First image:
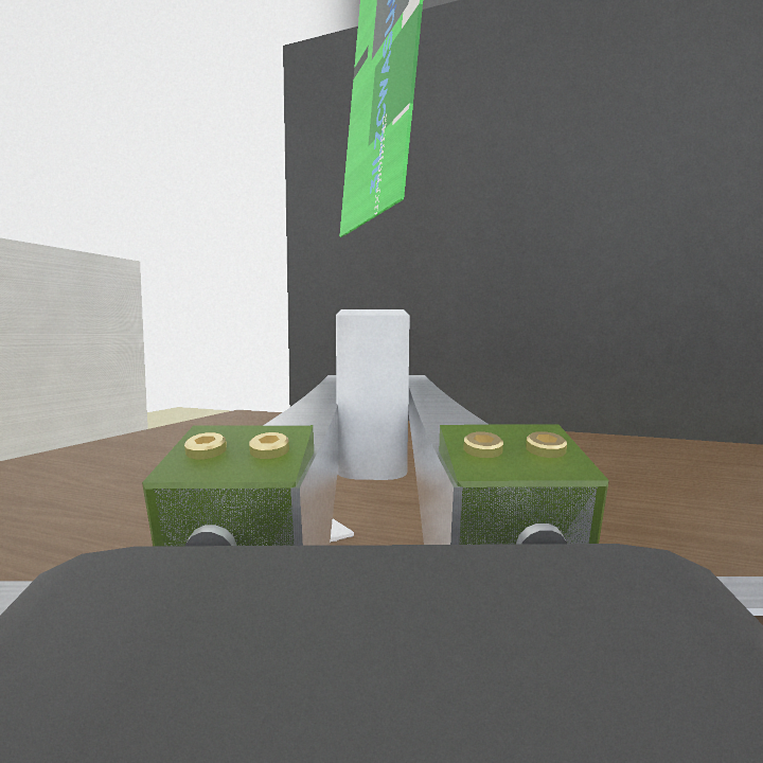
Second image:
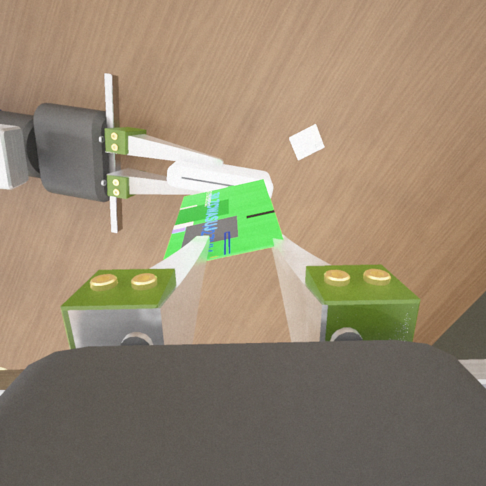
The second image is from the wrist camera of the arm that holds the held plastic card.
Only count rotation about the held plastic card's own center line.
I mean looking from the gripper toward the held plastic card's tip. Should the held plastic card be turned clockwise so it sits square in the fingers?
yes
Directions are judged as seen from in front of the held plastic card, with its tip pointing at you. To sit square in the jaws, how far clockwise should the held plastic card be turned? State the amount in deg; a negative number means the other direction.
-12
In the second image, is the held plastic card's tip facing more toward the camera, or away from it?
away
